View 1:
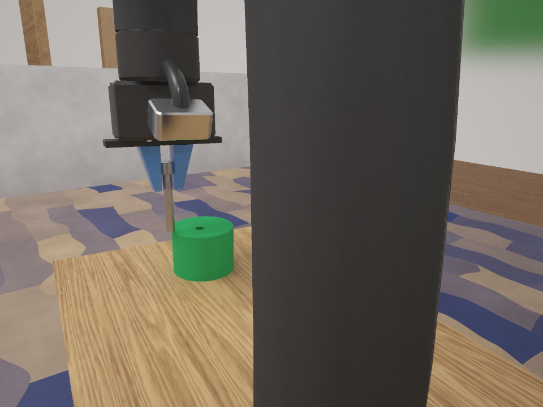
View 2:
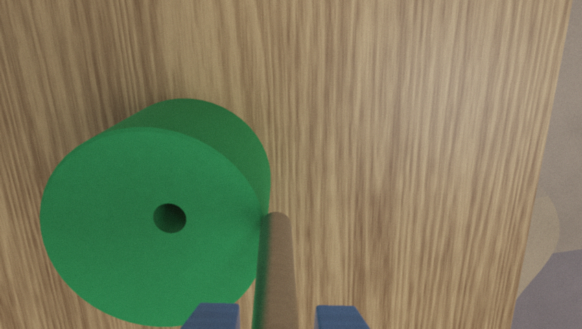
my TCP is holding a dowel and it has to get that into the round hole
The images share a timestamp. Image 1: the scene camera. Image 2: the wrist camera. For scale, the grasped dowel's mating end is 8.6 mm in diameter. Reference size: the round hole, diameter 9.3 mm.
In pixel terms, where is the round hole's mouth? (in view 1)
(199, 228)
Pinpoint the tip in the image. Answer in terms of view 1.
(170, 230)
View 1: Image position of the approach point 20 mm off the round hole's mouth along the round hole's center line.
(199, 209)
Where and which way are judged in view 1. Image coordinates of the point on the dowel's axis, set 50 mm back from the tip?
(167, 181)
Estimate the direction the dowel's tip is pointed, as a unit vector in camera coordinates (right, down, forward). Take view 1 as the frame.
[-0.01, 0.95, 0.30]
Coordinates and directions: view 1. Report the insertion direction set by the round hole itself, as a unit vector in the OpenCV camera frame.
[-0.02, 0.96, 0.29]
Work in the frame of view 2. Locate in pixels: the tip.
(275, 225)
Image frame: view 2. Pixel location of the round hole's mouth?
(169, 218)
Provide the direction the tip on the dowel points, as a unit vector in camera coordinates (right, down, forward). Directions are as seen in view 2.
[-0.03, -0.31, 0.95]
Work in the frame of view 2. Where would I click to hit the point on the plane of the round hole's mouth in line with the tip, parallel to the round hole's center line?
(276, 222)
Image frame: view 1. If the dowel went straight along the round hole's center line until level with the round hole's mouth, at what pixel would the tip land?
(170, 232)
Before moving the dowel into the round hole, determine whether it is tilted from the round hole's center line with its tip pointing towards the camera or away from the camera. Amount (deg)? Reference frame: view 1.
Away, 1°
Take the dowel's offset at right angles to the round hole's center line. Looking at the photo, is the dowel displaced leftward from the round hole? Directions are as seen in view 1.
Yes
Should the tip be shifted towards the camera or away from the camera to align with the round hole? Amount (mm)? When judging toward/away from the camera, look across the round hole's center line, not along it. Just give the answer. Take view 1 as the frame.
Away, 7.2 mm
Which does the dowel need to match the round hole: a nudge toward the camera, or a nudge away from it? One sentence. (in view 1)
It needs a nudge away from the camera.
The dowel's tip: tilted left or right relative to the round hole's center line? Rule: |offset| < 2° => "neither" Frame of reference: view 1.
neither
